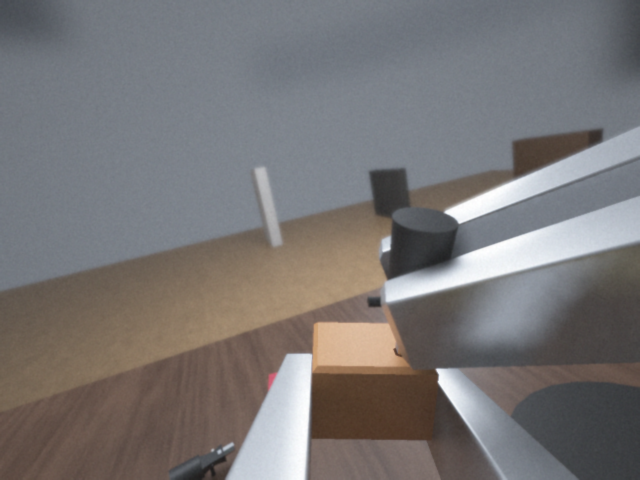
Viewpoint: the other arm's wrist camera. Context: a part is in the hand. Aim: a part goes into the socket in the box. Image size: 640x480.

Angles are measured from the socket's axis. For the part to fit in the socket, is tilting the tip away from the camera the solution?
No

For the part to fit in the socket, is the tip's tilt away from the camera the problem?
Yes

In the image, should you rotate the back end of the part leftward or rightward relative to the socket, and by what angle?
Leftward, 2.6°

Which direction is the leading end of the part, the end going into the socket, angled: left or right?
left

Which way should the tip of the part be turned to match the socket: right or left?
Right
